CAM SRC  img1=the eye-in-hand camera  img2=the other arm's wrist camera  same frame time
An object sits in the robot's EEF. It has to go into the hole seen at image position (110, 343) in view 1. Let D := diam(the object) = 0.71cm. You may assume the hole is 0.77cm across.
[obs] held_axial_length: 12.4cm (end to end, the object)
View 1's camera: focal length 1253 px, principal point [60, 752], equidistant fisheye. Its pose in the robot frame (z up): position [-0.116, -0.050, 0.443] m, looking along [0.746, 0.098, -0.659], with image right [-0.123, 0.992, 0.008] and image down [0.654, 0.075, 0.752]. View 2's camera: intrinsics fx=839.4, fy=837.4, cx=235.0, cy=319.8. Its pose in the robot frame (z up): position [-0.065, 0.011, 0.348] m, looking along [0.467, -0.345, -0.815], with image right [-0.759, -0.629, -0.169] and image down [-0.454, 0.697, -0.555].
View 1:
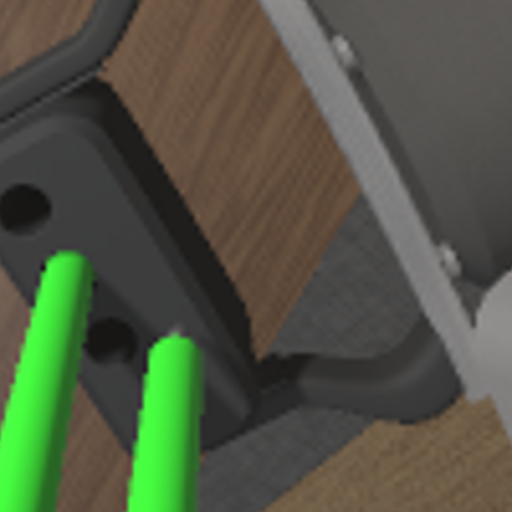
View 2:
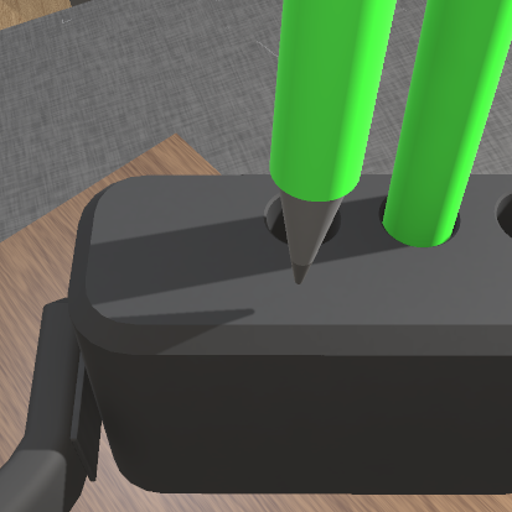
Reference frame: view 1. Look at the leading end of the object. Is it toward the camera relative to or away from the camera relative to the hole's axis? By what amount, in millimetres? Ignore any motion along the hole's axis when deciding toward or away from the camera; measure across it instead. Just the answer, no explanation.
Toward, 4.9 mm
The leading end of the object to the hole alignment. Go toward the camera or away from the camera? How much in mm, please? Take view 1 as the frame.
Away, 4.9 mm
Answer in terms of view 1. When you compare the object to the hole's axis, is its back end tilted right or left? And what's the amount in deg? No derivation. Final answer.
Left, 2.2 deg
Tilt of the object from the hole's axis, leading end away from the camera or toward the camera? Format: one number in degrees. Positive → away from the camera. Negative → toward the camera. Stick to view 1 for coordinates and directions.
+1.3
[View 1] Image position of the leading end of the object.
[179, 324]
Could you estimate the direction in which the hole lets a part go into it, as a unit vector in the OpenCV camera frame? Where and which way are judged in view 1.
[0.08, -0.66, 0.75]
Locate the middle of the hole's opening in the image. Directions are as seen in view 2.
[303, 216]
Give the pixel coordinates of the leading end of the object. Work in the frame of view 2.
[298, 281]
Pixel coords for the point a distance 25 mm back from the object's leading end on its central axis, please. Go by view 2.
[331, 52]
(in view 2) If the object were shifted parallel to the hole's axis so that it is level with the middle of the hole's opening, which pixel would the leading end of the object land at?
[296, 302]
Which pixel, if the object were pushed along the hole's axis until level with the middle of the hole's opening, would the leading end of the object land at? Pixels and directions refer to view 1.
[179, 316]
